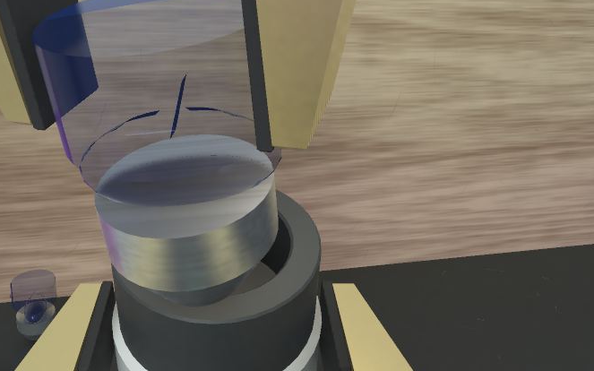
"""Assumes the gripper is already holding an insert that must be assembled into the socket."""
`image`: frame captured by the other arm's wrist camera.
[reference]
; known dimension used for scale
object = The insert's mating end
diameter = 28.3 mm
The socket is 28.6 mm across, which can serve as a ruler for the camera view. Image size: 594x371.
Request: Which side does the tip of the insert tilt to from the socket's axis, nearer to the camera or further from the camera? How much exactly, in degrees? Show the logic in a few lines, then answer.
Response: Tip at (201, 272)
30 mm back along its center line: (174, 121)
If it were straight, that would be at (195, 122)
The difference has a component of 3.7 px further from the camera
At about 3.35 px/mm, that's 3.7 / 3.35 = 1.1 mm
Its tail end leans asin(1.1 / 30) = 2° that way, so its tip points nearer to the camera
=> 2° nearer

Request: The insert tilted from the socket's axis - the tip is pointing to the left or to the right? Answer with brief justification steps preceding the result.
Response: Tip at (201, 272)
30 mm back along its center line: (174, 121)
If it were straight, that would be at (195, 122)
The difference has a component of 21.9 px to the left
At about 6.75 px/mm, that's 21.9 / 6.75 = 3.2 mm
Its tail end leans asin(3.2 / 30) = 6° that way, so its tip points to the right
=> right

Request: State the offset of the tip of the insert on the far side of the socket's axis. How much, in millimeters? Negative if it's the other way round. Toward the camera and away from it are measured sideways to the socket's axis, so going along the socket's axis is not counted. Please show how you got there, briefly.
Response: Tip at (201, 272), socket at (216, 236)
Gap along the axis ≈ 1.2 mm
Pushed straight in, it lands at (201, 278)
Its miss has a component of 40.6 px nearer to the camera
Scale that way ≈ 3.9 px/mm
Offset = 40.6 / 3.9 = 10.4 mm
=> -10.4

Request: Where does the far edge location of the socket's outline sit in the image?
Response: (214, 191)

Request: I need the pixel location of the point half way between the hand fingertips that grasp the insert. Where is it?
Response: (166, 116)

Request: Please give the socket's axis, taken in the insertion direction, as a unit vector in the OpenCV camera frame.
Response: [0.00, 0.88, 0.47]

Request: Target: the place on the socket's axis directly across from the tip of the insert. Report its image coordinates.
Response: (216, 231)
